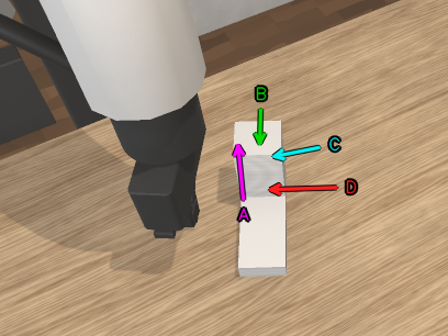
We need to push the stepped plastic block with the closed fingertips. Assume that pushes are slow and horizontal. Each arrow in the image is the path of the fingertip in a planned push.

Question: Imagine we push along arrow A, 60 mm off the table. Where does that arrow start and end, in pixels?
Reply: From [243, 199] to [238, 146]

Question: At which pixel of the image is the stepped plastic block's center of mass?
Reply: [262, 185]

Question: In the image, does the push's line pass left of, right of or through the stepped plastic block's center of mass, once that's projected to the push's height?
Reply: Left of it

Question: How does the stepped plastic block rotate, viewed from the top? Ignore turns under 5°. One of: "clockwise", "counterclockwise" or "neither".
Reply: clockwise
